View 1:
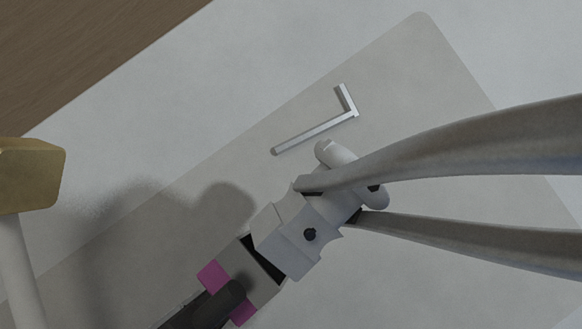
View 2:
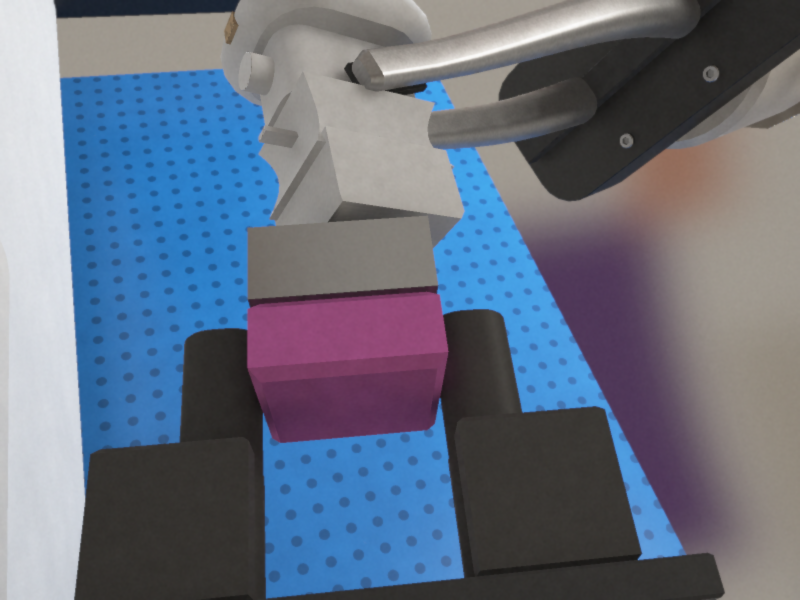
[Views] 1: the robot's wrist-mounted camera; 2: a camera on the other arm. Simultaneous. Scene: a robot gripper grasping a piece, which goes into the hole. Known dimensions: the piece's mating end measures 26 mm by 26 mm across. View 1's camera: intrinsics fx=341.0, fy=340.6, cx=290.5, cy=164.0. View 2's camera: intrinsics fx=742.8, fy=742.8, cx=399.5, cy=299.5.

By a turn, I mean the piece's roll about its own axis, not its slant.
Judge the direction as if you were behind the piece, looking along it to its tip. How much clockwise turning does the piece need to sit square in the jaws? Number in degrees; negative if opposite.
-1
